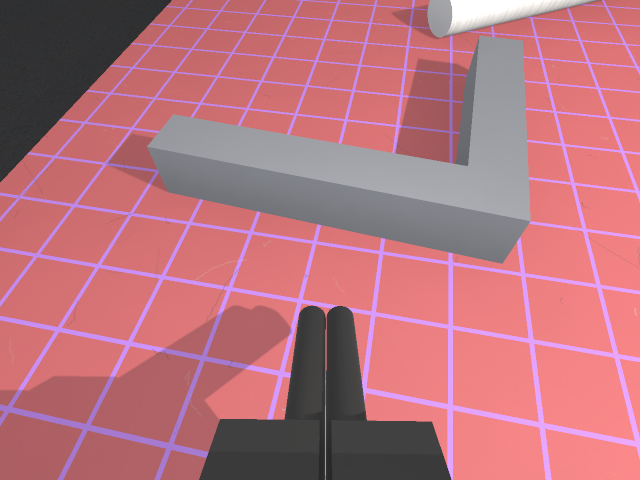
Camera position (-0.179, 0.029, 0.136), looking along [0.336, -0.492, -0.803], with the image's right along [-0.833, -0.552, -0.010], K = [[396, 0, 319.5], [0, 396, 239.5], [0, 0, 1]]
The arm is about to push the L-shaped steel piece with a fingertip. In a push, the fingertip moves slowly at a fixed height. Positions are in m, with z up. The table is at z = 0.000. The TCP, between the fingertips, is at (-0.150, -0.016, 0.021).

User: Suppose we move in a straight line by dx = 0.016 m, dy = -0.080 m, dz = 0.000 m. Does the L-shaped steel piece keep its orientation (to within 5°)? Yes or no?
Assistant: Yes

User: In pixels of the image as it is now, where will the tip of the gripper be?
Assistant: (397, 157)

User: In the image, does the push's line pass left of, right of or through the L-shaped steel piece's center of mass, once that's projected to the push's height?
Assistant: Through it

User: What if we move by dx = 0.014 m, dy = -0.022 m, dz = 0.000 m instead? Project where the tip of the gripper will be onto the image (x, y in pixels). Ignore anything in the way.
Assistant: (326, 250)
